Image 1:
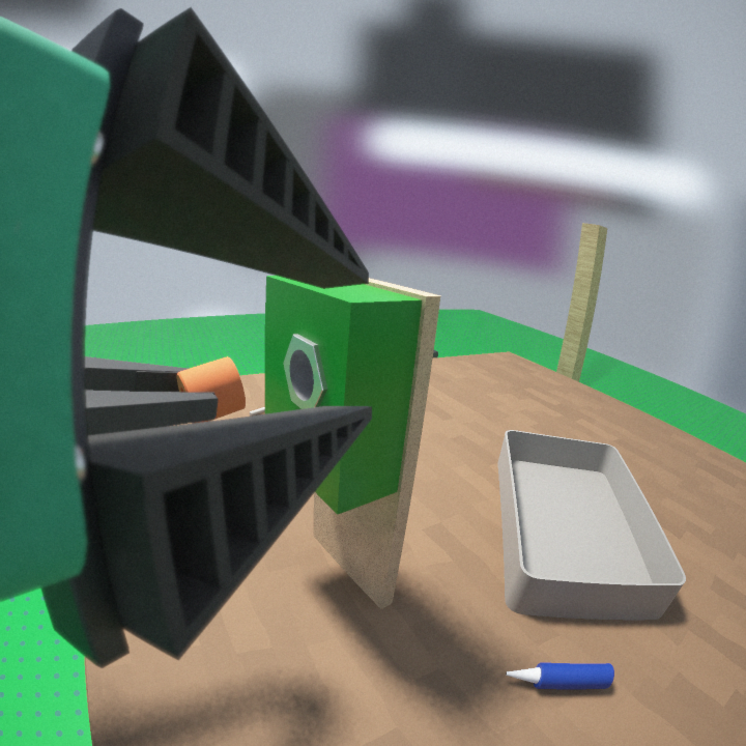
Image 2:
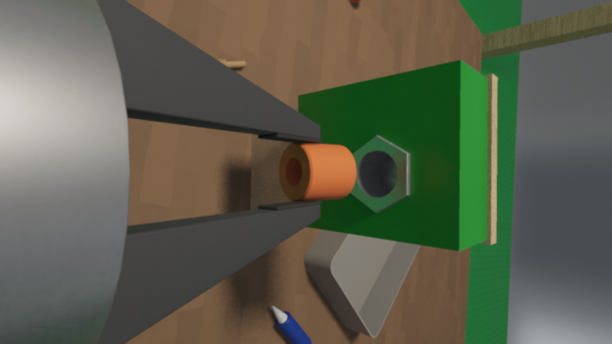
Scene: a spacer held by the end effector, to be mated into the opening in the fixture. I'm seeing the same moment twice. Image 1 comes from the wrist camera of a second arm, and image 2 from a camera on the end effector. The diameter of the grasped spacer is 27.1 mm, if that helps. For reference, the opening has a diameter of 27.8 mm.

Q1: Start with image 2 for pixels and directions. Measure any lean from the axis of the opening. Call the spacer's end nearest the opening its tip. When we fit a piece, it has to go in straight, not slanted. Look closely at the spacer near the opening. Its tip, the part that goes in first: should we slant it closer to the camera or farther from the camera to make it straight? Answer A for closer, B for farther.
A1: B
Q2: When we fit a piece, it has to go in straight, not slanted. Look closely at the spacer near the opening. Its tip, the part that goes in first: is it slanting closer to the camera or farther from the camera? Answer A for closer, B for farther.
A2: A
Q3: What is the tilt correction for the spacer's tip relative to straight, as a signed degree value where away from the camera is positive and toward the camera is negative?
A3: +9°
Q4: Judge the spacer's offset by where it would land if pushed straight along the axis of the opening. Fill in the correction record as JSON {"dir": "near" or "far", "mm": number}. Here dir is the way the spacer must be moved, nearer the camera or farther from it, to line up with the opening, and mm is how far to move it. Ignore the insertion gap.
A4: {"dir": "far", "mm": 1}
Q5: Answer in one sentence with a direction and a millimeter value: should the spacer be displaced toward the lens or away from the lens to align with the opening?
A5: It should be displaced 1 mm away from the lens.
